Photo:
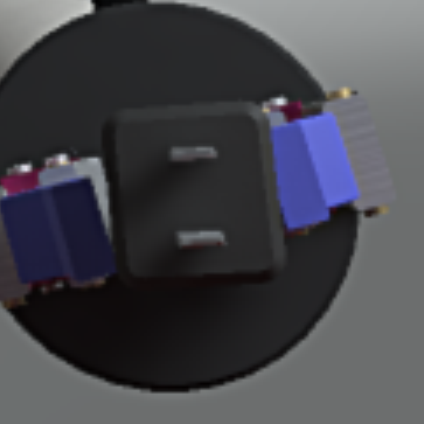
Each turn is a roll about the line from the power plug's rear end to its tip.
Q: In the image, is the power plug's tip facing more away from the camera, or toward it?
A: Toward
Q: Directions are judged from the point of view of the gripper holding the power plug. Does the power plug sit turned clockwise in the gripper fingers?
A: No
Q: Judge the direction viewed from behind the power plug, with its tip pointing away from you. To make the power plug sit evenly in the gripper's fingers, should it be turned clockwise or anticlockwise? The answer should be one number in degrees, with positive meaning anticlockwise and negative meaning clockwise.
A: -10
